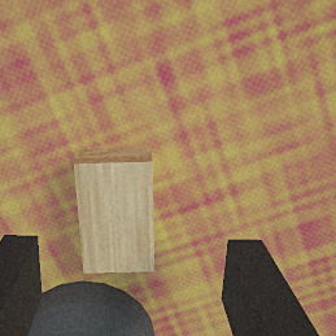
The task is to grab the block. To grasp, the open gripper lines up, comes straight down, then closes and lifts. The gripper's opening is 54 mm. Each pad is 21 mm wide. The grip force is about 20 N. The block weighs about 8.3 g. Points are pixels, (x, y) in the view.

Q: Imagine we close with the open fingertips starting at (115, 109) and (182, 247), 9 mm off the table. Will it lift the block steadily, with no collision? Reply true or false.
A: false
